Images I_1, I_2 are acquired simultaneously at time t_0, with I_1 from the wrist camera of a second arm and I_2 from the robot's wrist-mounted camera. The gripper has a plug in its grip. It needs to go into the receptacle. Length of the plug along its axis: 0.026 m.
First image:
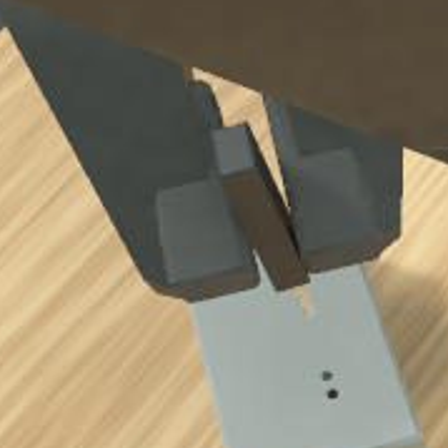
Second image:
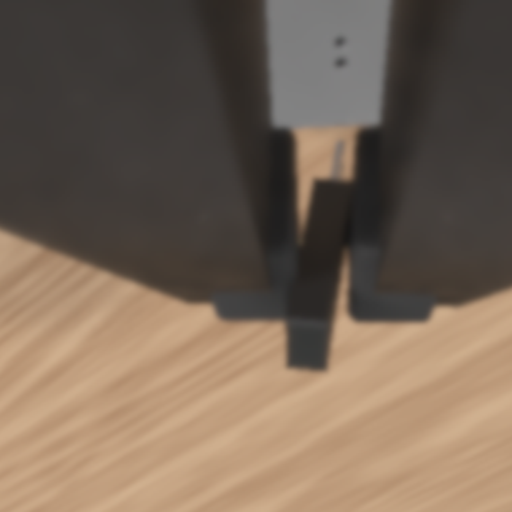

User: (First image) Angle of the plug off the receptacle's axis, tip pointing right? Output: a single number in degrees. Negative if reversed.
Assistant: 6
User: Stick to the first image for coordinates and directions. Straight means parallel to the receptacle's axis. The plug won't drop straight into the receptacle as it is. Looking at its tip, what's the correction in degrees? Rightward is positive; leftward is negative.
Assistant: -6°
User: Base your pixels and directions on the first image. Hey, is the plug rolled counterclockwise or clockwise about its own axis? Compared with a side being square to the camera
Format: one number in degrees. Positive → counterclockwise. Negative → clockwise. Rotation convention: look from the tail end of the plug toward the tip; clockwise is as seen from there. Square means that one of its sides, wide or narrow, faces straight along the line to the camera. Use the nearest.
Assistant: -10
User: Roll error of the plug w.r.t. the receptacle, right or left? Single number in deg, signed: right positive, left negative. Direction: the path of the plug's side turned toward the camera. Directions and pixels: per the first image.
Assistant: -4
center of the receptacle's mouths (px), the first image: x=329, y=384
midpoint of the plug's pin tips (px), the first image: x=307, y=304
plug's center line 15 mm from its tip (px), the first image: x=266, y=219
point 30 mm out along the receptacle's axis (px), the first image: x=286, y=227
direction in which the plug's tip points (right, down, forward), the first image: [0.15, 0.56, 0.81]
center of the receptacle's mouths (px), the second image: x=341, y=53
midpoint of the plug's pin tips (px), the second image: x=340, y=154
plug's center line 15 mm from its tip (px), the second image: x=321, y=260
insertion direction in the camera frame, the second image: [0.08, -0.77, 0.63]
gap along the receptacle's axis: 16 mm
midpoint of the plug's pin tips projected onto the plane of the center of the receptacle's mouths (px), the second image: x=341, y=53
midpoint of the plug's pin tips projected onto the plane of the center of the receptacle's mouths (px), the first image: x=329, y=384
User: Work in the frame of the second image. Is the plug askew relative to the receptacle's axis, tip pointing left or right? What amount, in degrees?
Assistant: 6° right
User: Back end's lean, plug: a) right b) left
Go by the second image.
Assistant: b
